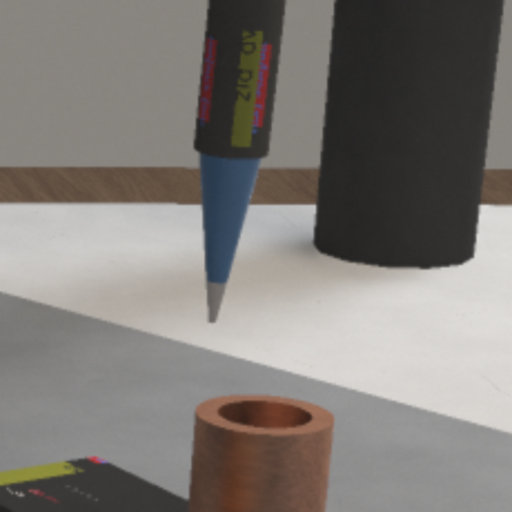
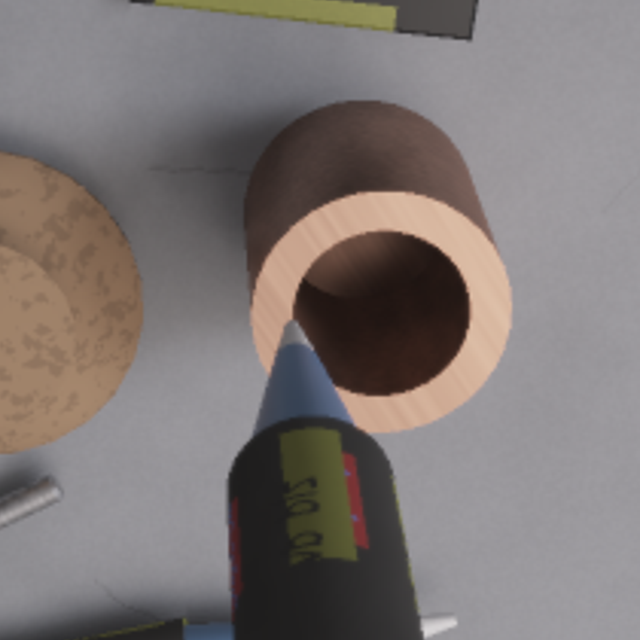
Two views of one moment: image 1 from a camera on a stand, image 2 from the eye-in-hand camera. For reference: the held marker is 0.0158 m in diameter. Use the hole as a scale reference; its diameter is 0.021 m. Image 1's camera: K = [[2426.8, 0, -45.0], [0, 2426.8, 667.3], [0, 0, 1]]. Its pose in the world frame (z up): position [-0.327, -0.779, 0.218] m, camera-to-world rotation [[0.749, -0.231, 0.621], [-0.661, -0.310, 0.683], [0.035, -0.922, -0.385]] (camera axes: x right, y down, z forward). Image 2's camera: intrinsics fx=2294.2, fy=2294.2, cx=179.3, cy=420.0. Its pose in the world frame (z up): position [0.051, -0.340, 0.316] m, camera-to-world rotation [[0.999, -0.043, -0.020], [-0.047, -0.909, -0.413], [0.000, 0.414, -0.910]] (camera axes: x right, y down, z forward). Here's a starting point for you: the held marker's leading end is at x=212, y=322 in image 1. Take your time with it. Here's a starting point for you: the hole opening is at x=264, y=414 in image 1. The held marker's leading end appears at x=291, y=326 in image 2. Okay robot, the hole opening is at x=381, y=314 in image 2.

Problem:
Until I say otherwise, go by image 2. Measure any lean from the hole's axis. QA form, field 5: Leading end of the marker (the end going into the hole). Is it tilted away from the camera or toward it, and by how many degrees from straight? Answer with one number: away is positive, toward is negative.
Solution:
-2.2°
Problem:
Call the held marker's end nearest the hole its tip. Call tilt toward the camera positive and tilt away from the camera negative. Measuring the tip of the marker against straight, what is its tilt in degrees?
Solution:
+2.2°
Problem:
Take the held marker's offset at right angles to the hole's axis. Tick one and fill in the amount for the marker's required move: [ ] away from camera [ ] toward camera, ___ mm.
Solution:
Away from camera, 9 mm
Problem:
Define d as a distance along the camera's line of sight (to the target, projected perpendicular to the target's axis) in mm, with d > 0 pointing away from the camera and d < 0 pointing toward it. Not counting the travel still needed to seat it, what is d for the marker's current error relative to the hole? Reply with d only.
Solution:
-9
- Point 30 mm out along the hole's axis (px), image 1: x=276, y=280
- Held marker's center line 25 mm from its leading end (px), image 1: x=224, y=208
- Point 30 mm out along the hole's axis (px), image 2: x=404, y=420
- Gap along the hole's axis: 21 mm
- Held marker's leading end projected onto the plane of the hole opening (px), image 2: x=283, y=259
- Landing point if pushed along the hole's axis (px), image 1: x=205, y=414
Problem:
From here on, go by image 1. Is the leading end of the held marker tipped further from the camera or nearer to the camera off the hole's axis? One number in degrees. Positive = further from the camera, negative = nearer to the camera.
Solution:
1.4
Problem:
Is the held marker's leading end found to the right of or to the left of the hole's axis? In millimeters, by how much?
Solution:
13 mm left
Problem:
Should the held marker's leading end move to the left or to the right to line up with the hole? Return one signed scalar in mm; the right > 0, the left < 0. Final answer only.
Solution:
13
